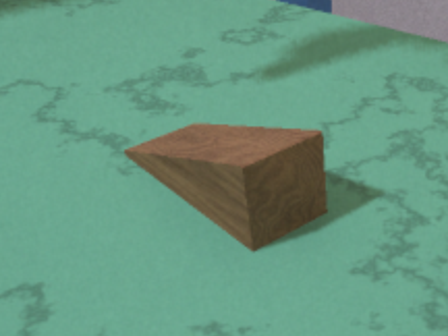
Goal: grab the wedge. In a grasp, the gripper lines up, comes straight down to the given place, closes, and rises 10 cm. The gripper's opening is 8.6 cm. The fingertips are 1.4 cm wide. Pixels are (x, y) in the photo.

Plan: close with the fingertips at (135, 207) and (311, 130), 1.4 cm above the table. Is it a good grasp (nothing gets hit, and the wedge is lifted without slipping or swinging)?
Yes
